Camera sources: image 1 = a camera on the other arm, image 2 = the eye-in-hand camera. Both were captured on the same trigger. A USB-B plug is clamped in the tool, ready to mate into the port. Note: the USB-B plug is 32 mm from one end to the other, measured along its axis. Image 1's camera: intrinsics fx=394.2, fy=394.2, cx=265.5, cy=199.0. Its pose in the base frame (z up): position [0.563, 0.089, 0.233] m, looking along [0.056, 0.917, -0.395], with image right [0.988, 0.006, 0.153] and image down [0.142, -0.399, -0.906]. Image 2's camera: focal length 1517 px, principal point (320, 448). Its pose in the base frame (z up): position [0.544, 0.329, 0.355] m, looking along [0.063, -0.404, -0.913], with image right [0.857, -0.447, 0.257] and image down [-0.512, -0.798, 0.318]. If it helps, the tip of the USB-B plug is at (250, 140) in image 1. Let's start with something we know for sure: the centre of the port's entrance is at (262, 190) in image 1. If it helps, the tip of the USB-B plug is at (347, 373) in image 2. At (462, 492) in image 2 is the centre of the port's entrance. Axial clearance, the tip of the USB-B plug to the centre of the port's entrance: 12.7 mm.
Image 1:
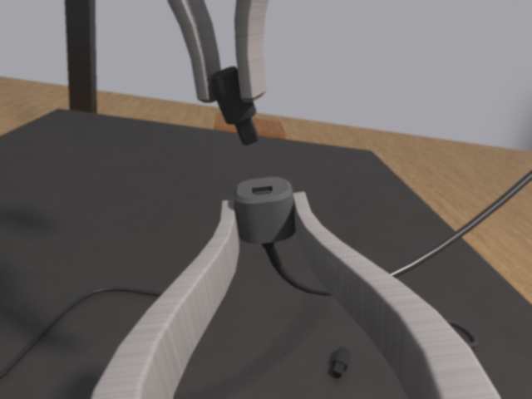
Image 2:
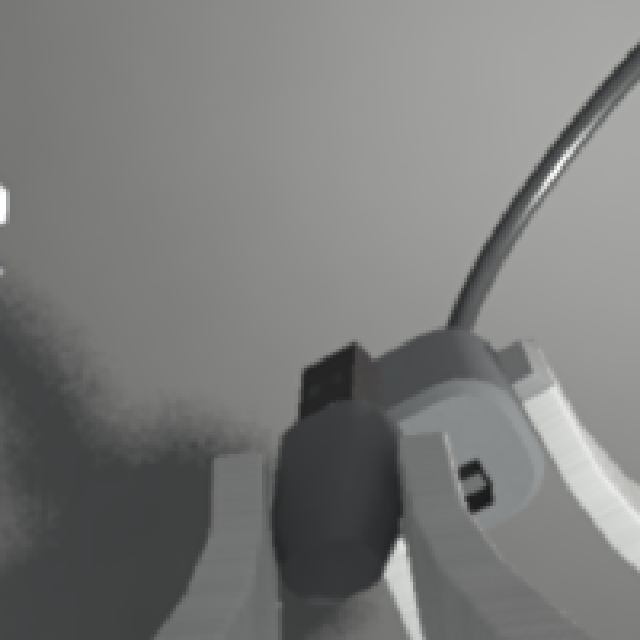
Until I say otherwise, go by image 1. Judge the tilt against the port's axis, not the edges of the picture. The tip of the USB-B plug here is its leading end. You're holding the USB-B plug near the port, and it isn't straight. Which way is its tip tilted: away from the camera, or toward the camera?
away
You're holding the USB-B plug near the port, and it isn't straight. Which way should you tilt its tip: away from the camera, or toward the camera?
toward
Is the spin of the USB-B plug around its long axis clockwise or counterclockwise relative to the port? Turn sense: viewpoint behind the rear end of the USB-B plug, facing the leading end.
Counterclockwise
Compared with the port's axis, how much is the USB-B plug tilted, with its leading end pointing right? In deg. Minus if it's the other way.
13
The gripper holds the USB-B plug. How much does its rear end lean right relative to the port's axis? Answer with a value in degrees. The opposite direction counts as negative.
-13
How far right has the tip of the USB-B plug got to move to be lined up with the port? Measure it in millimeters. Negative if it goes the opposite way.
2.5
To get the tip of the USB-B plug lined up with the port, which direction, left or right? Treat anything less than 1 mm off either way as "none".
Right
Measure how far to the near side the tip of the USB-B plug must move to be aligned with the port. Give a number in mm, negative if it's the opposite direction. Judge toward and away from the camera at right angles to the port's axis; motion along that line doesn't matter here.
28.7
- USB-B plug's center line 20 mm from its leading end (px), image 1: (234, 100)
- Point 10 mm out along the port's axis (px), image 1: (259, 166)
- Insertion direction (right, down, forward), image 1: [0.10, 0.91, 0.41]
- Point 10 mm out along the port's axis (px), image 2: (472, 529)
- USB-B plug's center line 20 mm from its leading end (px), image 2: (338, 489)
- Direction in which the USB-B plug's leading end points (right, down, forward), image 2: [0.06, -0.68, 0.73]
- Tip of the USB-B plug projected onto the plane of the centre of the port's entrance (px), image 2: (341, 332)
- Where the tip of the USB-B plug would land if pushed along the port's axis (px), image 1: (253, 167)
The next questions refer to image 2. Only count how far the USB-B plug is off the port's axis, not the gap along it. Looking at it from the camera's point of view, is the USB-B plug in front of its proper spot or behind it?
front
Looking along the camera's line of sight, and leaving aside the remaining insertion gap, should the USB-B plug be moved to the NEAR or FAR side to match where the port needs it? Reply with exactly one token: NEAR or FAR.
FAR
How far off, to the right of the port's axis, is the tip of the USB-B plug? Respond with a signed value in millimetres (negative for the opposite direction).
-11.1
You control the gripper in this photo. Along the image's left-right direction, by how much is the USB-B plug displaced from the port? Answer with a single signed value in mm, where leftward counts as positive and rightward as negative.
+11.1 mm
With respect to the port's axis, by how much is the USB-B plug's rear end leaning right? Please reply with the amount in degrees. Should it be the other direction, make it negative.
-9
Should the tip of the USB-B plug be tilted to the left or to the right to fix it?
The tip should be tilted to the left.
